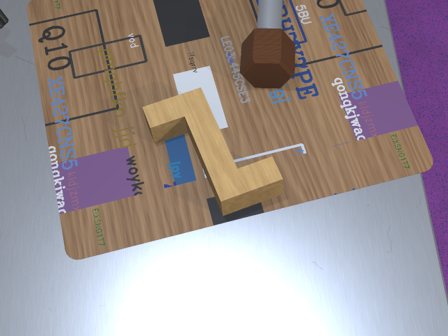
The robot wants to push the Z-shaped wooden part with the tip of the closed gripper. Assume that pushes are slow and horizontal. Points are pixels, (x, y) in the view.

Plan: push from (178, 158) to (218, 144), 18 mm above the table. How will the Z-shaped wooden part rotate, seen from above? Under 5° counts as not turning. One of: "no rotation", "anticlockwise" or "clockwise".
no rotation
